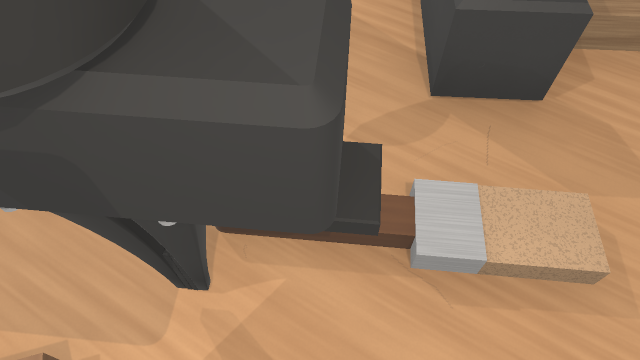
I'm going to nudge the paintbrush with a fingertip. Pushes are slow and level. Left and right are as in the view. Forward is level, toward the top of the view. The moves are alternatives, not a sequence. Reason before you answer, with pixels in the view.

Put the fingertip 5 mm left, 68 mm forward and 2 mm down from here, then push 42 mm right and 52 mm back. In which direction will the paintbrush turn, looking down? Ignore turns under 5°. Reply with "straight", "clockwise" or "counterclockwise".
Center of mass: (420, 223)
Path: (209, 144) to (296, 246)
Looking along the push, its line passes 45 mm right of the center of mass.
Pushing on the right turns it counterclockwise.
Answer: counterclockwise

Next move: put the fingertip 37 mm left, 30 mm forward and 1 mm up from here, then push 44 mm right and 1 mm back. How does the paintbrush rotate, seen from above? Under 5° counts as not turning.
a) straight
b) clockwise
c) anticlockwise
Center of mass: (420, 223)
Path: (115, 214) to (221, 216)
The line of the push goes through the center of mass.
That leaves almost no lever to turn it.
Answer: a

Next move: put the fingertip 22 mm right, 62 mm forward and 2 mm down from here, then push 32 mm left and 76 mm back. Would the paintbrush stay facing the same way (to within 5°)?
Center of mass: (420, 223)
Path: (266, 155) to (163, 325)
Looking along the push, its line passes 74 mm right of the center of mass.
Pushing on the right turns it counterclockwise.
Answer: No.

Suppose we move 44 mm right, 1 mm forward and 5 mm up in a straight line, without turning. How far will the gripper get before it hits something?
Path of the gripper's tip: (194, 284) to (311, 277)
Height above the table: 7 mm to 12 mm
Nothing is in the way.
Answer: All the way

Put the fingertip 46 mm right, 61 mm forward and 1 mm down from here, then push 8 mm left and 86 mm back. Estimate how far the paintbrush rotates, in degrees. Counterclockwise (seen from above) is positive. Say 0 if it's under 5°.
Center of mass: (420, 223)
Path: (317, 156) to (291, 355)
Looking along the push, its line passes 45 mm right of the center of mass.
Pushing on the right turns it counterclockwise.
Answer: 43
